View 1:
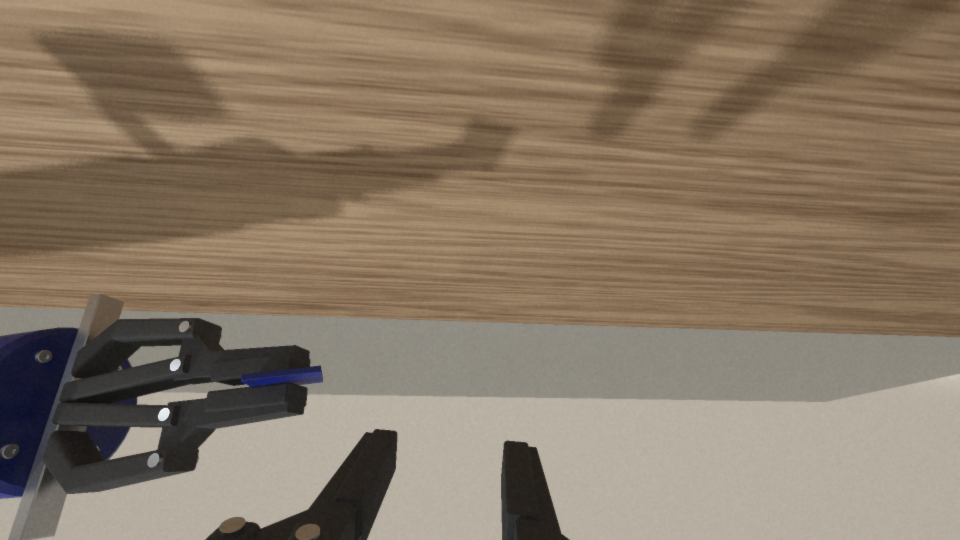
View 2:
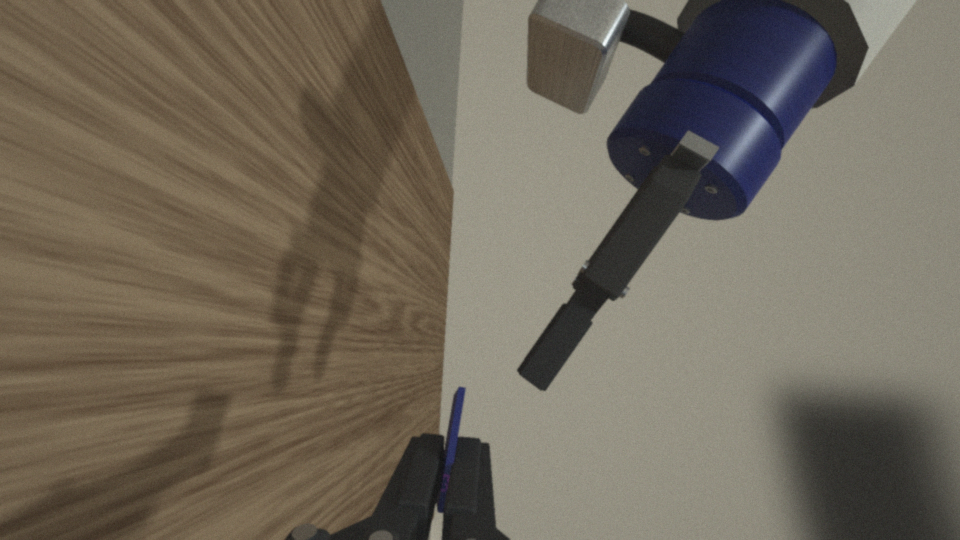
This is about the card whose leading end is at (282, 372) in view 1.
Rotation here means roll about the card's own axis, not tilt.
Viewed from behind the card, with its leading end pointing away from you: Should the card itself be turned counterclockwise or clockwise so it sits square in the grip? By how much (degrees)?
6.6° counterclockwise
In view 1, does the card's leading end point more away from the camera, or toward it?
Toward
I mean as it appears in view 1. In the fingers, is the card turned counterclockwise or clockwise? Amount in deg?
6.6° counterclockwise
